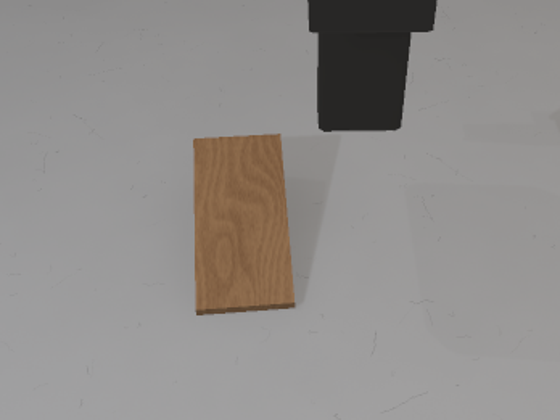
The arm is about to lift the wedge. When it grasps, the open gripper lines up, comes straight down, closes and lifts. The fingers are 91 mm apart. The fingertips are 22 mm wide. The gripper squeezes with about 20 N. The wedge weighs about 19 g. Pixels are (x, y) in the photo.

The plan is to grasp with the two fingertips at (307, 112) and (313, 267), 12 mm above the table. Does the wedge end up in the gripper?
No.
